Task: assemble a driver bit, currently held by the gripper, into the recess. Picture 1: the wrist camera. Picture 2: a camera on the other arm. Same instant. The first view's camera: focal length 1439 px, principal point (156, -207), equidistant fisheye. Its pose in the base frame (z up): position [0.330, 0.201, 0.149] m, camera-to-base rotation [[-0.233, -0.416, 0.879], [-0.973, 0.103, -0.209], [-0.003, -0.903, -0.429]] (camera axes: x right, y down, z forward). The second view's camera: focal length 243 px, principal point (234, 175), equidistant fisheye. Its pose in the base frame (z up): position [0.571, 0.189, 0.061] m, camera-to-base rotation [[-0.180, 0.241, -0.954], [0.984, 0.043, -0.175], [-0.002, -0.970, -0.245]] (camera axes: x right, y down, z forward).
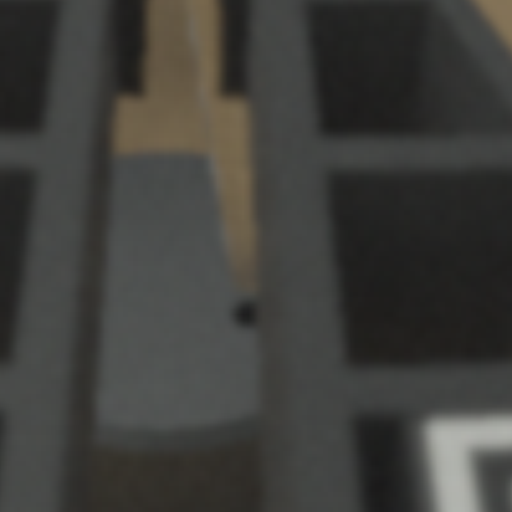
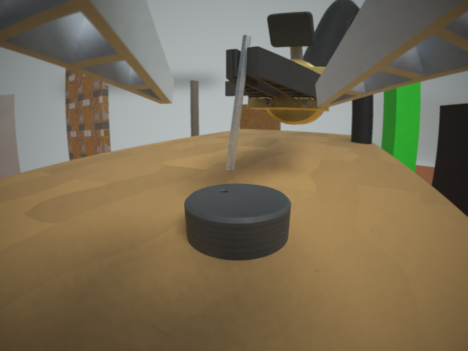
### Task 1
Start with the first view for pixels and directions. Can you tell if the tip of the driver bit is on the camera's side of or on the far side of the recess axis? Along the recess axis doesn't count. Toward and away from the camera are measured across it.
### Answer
Camera's side
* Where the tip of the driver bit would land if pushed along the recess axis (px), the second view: (229, 188)

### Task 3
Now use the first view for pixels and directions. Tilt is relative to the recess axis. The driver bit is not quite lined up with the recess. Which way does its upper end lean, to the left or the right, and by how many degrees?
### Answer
To the left, 8°

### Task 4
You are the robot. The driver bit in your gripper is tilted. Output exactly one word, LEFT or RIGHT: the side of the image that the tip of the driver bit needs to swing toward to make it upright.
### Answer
LEFT
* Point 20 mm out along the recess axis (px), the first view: (258, 191)
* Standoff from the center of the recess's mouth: 10.7 mm
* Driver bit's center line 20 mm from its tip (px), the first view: (231, 151)
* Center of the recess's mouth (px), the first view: (252, 312)

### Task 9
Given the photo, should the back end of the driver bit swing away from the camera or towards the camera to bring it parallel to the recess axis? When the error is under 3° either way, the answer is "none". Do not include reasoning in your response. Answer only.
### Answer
none

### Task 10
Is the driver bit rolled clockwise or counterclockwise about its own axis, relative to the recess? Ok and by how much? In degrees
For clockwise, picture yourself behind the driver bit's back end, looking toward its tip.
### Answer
Hard to tell from this view: somewhere between 24° clockwise and 20° counterclockwise. I'd look again from closer, or from another side.
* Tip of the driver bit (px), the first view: (249, 280)
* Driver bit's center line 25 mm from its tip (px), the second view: (235, 124)
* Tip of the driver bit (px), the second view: (229, 170)
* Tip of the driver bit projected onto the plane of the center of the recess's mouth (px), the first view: (246, 342)
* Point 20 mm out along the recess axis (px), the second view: (223, 154)
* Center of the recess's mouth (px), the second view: (224, 191)

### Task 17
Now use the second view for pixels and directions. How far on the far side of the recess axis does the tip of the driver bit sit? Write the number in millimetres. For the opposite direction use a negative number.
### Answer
4.2

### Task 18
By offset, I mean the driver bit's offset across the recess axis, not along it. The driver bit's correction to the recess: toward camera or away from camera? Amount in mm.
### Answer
Toward camera, 4.2 mm.
